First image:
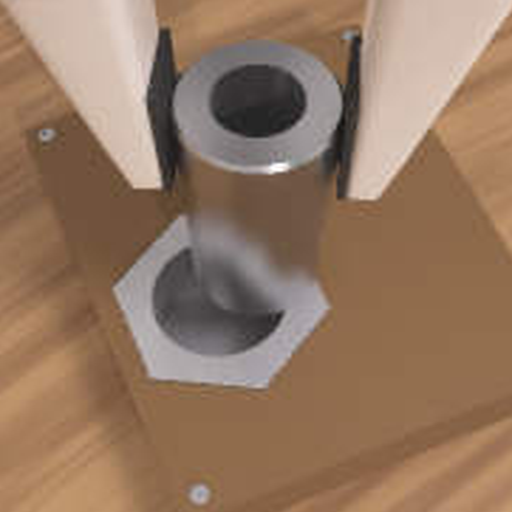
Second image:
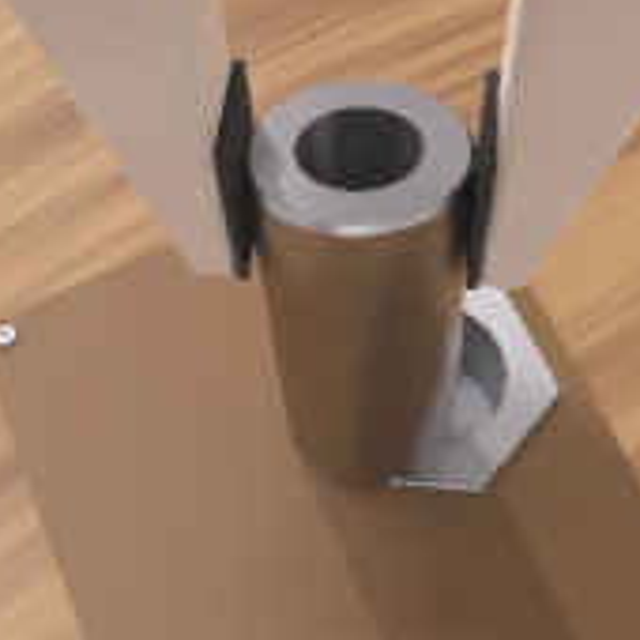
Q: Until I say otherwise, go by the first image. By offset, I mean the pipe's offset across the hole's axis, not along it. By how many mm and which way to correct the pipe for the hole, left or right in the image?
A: 9.4 mm left
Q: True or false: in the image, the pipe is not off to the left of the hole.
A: True
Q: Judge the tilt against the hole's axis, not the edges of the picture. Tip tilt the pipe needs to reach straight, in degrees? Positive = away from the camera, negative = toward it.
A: -4.4°
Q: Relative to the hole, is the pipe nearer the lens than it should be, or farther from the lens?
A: Farther
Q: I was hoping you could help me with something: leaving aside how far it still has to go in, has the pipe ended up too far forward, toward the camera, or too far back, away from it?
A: back
